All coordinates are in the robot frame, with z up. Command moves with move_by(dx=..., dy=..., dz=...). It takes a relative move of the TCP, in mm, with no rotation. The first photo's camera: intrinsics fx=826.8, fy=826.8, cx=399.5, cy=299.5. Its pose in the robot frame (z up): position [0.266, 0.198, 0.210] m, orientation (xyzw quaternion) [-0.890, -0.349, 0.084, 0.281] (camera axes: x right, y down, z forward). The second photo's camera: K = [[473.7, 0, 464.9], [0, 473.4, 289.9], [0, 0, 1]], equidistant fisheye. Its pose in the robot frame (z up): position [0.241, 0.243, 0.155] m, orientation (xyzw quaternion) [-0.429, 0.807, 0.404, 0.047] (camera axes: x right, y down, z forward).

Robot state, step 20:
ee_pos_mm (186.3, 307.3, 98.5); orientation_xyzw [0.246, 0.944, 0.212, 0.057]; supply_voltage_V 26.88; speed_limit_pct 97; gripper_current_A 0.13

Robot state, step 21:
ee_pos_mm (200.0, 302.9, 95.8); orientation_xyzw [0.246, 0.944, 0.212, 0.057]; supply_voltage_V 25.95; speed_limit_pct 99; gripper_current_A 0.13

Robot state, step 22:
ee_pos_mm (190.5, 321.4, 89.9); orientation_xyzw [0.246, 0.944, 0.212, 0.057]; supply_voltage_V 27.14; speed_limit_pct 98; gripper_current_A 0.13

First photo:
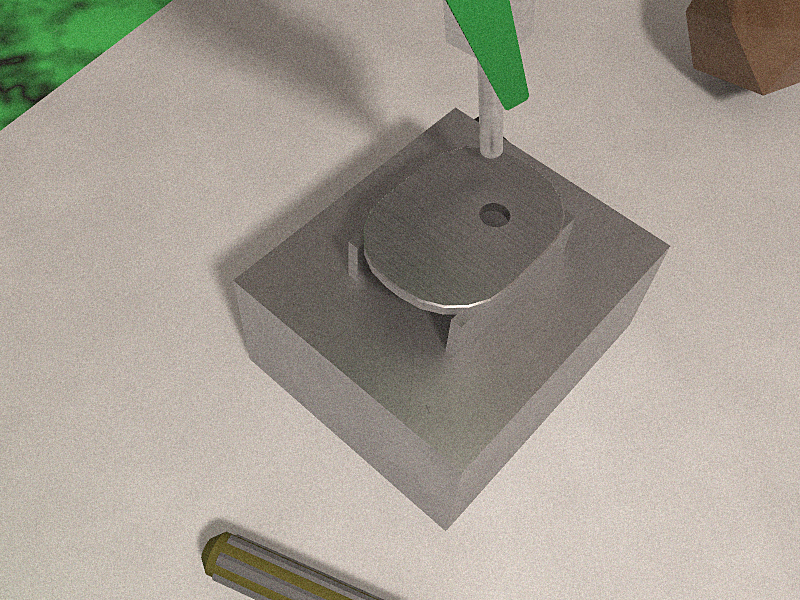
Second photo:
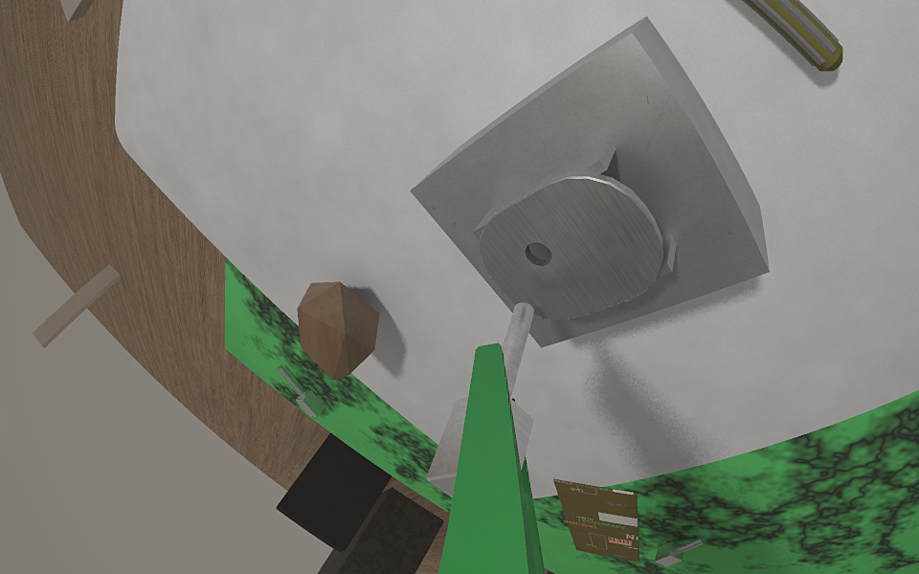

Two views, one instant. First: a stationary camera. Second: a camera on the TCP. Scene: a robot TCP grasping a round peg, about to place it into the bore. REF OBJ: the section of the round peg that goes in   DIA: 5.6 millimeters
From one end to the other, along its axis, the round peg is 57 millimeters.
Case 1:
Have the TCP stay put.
move_by(dx=0.0, dy=0.0, dz=0.0)
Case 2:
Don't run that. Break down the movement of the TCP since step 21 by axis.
(-9.5, 18.5, -5.9)
